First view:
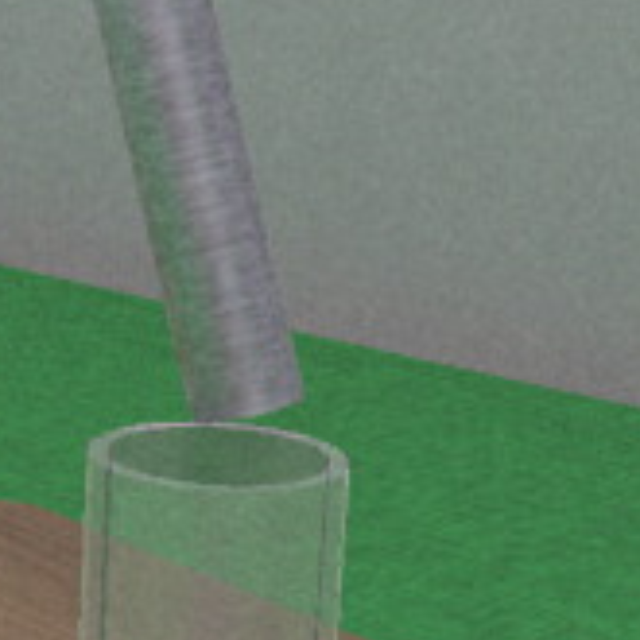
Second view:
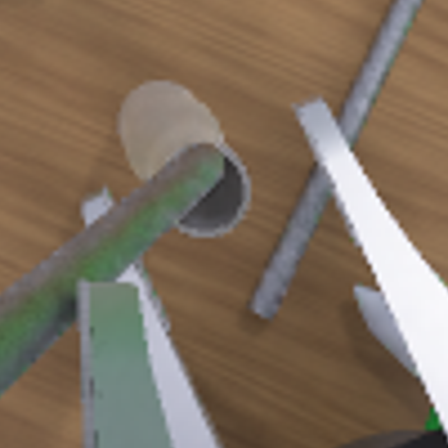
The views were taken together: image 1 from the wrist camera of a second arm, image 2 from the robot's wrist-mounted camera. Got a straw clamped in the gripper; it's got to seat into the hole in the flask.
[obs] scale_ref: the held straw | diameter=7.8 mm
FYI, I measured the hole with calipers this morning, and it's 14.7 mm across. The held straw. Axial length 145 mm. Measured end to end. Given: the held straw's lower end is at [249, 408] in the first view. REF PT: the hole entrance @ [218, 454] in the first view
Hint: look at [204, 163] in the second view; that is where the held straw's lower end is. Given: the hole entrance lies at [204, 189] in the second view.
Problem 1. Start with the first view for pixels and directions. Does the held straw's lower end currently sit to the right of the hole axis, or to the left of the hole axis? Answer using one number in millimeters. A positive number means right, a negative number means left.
1.8
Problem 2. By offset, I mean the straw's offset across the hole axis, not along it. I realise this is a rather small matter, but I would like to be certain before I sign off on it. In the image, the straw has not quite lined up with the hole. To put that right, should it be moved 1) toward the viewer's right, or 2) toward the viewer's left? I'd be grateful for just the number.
2
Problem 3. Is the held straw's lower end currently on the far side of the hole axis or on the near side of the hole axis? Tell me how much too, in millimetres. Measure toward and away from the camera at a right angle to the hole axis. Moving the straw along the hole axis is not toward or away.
4.6 mm to the far side
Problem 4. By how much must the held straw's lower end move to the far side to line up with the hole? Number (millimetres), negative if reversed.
-4.6
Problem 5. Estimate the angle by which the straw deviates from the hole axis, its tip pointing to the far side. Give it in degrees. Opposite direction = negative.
-5
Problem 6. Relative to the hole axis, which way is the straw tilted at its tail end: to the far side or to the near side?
far side
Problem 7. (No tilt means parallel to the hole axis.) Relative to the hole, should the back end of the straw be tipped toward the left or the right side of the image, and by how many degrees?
Toward the right side, 17 degrees
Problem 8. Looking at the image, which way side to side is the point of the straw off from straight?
Right
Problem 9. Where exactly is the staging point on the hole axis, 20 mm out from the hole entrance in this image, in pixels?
[236, 151]
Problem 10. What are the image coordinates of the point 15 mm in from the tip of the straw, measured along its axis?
[197, 192]
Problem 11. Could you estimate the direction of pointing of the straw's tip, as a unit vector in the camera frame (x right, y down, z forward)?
[0.23, 0.97, 0.08]
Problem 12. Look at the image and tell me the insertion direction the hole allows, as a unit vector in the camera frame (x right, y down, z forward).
[-0.07, 0.98, 0.16]
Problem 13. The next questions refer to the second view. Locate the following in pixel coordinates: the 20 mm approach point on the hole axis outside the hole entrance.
[217, 209]
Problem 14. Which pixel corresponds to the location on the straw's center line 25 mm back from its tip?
[174, 190]
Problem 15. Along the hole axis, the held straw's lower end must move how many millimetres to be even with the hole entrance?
2.1 mm
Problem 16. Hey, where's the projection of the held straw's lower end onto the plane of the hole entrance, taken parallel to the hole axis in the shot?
[202, 162]
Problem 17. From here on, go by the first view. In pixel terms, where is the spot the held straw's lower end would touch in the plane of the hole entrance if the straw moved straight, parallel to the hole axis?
[247, 438]
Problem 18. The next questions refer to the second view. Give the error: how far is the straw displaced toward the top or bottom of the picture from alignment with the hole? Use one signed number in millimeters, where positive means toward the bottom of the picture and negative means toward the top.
-5.0 mm
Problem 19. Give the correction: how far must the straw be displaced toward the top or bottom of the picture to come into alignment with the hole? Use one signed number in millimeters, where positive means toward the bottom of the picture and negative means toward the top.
+5.0 mm
